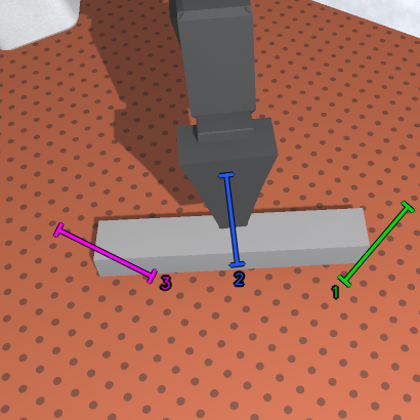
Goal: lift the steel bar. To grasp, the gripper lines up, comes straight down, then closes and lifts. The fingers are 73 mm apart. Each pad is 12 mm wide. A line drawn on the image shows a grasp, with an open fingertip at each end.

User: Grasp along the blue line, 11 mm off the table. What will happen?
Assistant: It's held firmly, and lifts cleanly.
